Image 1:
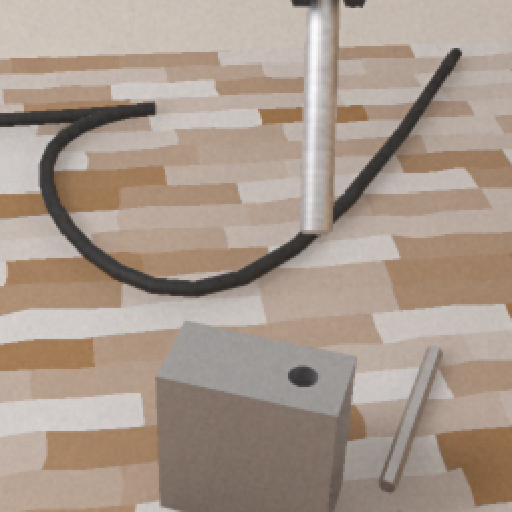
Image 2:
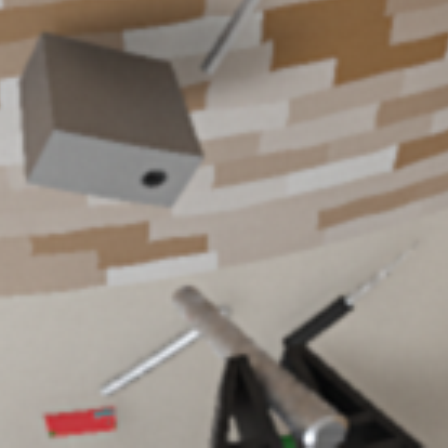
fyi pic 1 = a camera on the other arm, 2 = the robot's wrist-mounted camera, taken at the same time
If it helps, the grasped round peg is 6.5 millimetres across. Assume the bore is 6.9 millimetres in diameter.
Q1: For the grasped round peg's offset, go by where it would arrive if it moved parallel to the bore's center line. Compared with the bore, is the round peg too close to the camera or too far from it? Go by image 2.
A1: Too far

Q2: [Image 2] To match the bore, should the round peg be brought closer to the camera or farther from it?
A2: Closer

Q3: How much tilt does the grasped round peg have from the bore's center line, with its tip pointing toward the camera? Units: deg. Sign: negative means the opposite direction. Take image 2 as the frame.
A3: -34

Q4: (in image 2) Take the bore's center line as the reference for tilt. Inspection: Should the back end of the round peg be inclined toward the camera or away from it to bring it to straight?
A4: The back end should be inclined 34° away from the camera.

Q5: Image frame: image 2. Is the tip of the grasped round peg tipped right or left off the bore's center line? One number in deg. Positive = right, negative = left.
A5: -11

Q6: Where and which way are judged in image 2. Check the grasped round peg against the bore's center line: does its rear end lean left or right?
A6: Right
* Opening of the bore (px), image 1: [303, 376]
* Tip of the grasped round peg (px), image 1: [315, 234]
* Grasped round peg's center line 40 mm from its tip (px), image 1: [322, 32]
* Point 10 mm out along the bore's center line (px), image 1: [306, 343]
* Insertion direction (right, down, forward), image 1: [-0.05, 0.79, 0.61]
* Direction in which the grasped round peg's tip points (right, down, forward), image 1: [-0.03, 1.00, 0.05]
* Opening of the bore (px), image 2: [153, 178]
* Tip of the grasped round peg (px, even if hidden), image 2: [185, 297]
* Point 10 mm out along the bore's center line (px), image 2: [161, 205]
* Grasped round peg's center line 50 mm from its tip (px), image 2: [264, 376]
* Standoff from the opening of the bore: 40 mm
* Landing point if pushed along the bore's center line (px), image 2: [153, 181]
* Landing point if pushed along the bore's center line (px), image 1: [304, 379]

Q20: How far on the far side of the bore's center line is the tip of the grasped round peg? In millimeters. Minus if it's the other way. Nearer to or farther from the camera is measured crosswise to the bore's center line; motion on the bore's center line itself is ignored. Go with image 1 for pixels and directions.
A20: -1
